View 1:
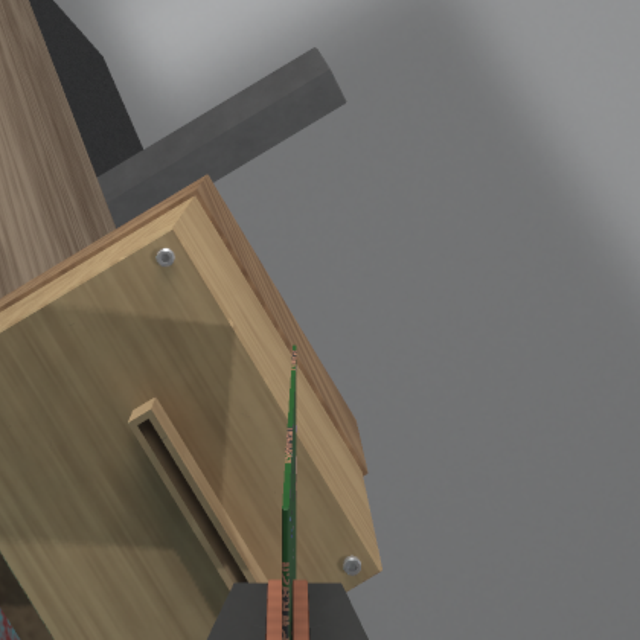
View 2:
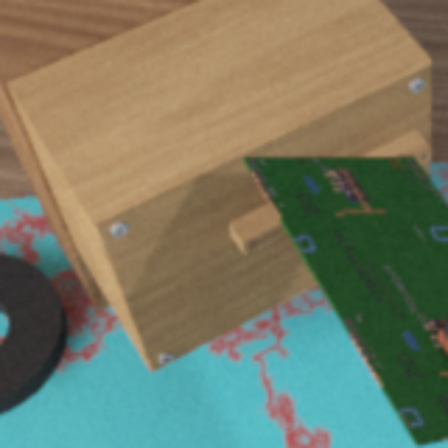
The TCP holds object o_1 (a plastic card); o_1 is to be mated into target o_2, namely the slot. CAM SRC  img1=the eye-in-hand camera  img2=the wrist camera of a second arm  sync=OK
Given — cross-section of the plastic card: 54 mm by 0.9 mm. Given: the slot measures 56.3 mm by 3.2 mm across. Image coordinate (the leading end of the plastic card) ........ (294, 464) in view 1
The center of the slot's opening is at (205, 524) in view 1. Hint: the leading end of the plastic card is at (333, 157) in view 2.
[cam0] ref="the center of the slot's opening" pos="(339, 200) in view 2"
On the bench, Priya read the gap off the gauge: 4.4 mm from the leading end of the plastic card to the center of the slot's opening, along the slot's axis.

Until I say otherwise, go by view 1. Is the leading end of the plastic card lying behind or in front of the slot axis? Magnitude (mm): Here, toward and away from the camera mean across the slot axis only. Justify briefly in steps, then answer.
View 1: leading end at (294, 464), slot at (205, 524)
View 2: leading end at (333, 157), slot at (339, 200)
Let g be the gap along the axis, d the offset away from view 1's camera, and s the offset to the right in view 1
s ≈ 19.5 mm
In view 1 it looks -14.8 mm out along the axis: 0.46 g + 0.88 d - 0.08 s = -14.8
In view 2 it looks -9.8 mm out along the axis: 0.85 g + 0.42 d - 0.32 s = -9.8
Solving: g = 4.4 mm, d = -17.3 mm
So: 17.3 mm in front
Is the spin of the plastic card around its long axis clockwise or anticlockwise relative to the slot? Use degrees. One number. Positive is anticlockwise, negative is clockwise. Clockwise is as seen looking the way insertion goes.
-31
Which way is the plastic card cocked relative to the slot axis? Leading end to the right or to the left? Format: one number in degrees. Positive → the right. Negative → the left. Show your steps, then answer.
Leading end at (294, 464)
50 mm back along its center line: (290, 578)
If it were straight, that would be at (299, 595)
The difference has a component of 10.5 px to the left
At about 5.86 px/mm, that's 10.5 / 5.86 = 1.8 mm
Its rear end leans asin(1.8 / 50) = 2° that way, so its leading end points to the right
So: 2
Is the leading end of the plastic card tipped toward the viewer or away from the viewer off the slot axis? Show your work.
If it were straight, the plastic card would be seen about 24° from end-on
It's seen about 21° from end-on
Its rear end leans 24 - 21 = 3° toward the viewer, so its leading end points away from the viewer
So: away
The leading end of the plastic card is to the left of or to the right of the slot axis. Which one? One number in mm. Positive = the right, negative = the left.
19.5
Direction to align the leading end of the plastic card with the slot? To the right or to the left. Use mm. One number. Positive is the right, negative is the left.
-19.5
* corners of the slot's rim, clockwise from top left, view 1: (137, 425), (148, 418), (273, 623), (262, 630)
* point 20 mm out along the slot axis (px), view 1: (197, 573)
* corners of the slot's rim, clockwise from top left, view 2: (248, 243), (425, 153), (425, 160), (249, 250)
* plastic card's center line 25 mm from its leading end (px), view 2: (379, 227)
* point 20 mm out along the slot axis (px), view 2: (378, 251)
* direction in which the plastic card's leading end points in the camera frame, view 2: [-0.50, -0.73, 0.48]
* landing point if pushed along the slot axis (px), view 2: (324, 146)
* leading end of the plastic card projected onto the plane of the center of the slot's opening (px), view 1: (294, 456)
